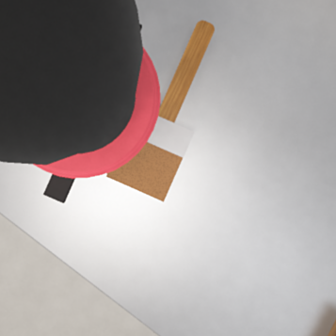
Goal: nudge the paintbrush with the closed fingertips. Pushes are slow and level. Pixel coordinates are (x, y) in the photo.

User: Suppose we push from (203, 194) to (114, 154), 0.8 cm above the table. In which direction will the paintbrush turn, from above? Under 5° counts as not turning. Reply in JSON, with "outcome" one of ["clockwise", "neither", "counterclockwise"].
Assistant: {"outcome": "clockwise"}
